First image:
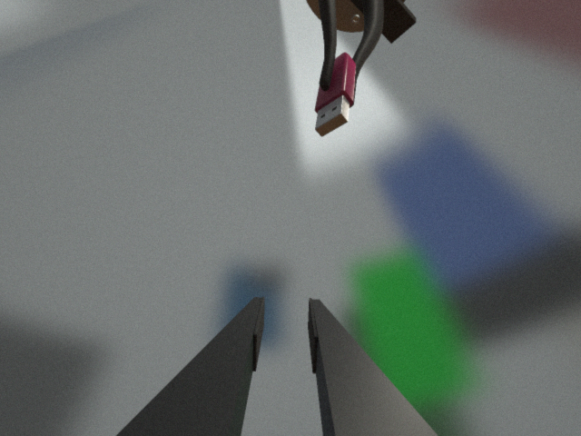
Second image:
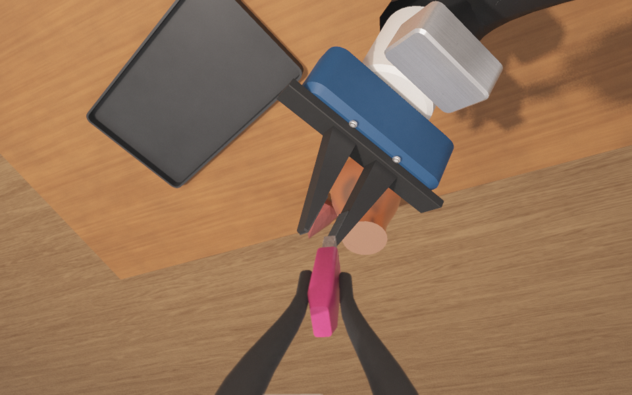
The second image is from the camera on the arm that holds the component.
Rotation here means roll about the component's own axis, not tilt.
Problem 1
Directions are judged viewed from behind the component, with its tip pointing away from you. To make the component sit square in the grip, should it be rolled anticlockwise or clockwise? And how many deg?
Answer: Clockwise, 10°
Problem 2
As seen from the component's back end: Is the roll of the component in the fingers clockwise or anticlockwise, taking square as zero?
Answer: Anticlockwise
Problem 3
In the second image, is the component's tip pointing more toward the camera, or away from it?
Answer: Away
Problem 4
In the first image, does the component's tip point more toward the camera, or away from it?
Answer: Toward
